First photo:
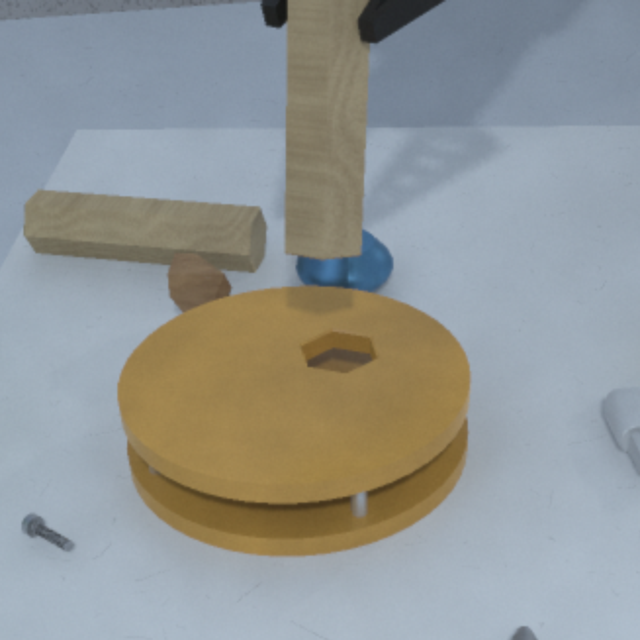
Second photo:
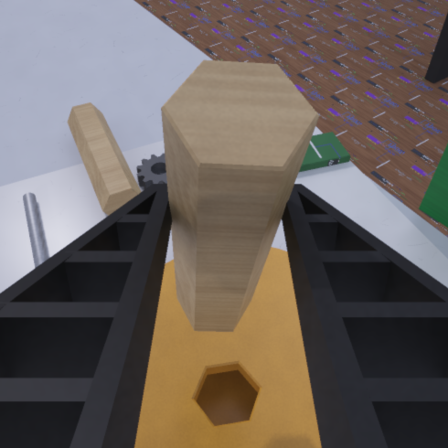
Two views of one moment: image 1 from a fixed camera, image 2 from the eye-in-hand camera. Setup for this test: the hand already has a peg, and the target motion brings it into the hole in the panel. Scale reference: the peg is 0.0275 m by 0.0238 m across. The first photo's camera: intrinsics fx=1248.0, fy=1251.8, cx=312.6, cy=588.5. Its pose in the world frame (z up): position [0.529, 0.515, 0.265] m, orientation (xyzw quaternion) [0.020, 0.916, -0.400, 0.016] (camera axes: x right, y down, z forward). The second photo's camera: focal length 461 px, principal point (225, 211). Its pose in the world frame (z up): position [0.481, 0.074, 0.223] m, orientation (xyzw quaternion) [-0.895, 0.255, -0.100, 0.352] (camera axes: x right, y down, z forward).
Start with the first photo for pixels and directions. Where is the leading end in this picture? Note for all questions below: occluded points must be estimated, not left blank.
(322, 249)

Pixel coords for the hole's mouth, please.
(339, 350)

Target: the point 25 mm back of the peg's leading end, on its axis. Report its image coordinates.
(325, 166)

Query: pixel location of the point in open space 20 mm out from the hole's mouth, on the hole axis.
(337, 299)

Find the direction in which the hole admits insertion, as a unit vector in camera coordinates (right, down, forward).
[0.05, 0.73, 0.68]

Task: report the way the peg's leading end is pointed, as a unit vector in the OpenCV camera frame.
[-0.02, 0.88, 0.48]

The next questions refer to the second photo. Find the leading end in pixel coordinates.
(214, 299)

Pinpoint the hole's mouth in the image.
(227, 392)

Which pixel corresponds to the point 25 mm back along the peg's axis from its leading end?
(217, 275)

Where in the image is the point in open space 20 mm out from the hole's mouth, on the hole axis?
(227, 372)

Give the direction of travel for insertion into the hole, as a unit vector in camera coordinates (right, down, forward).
[0.00, 0.68, 0.73]

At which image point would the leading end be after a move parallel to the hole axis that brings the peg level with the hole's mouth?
(216, 356)

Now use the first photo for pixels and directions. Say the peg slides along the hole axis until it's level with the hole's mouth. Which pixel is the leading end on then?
(328, 376)

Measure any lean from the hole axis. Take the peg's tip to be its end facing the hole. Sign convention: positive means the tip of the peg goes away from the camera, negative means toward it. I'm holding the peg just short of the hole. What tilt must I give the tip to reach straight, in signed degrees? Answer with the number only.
14

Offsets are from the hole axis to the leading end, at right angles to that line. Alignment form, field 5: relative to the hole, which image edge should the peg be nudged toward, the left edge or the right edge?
Right edge

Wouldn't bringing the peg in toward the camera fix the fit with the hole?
No

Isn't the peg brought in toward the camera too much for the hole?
Yes

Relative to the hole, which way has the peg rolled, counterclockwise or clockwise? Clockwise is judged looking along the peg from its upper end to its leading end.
clockwise

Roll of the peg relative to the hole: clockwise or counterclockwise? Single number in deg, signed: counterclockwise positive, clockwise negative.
-9

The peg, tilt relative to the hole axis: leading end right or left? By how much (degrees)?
4° left

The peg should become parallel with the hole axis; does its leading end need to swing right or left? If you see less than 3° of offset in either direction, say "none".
right

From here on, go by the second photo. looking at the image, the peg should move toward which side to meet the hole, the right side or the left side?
the right side

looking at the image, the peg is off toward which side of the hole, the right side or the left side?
the left side

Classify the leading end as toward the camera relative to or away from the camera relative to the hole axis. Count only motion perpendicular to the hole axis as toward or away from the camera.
away
